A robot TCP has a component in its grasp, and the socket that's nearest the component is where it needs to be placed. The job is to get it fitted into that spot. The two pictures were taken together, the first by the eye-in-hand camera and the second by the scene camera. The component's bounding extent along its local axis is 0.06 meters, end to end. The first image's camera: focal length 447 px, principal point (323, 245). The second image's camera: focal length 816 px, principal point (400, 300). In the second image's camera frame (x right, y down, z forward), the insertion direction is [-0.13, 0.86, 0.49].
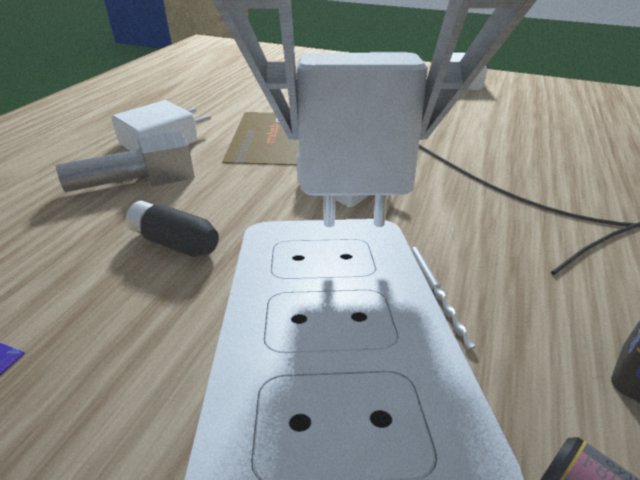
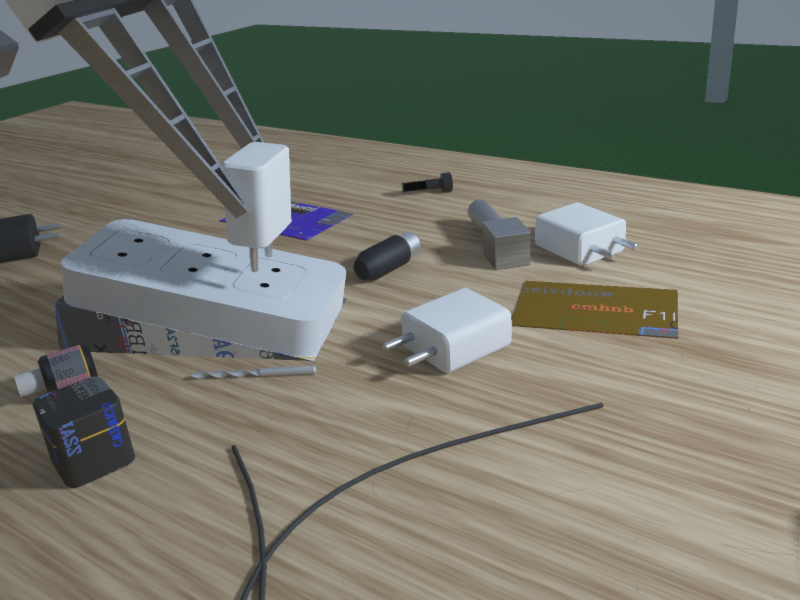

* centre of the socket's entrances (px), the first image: (322, 257)
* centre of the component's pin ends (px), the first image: (354, 225)
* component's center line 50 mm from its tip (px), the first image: (359, 90)
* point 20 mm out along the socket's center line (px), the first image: (322, 210)
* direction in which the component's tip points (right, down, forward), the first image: [0.00, 0.84, 0.54]
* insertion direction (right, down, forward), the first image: [0.00, 0.90, 0.45]
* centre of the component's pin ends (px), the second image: (261, 263)
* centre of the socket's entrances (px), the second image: (270, 277)
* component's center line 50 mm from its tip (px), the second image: (257, 172)
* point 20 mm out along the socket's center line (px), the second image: (272, 244)
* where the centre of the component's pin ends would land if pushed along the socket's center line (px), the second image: (260, 286)
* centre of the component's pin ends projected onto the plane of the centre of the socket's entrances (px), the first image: (353, 258)
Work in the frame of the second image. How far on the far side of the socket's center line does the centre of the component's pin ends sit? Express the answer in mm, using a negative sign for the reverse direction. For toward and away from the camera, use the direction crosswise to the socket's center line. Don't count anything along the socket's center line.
-11.2
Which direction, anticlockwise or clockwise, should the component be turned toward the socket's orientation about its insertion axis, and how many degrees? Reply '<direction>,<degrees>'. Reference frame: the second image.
anticlockwise,3.2
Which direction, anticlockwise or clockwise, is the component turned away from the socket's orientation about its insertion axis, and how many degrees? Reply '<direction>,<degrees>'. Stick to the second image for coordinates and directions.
clockwise,3.2
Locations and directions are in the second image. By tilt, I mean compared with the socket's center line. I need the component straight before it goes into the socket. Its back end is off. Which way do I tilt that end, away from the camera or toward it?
Toward the camera.
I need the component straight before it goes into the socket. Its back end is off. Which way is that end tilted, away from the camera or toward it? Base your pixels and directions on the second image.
Away from the camera.
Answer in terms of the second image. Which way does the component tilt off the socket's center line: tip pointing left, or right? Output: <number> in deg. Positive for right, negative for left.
+5.7
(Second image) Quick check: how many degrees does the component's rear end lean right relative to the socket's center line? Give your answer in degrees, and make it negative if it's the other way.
-5.7
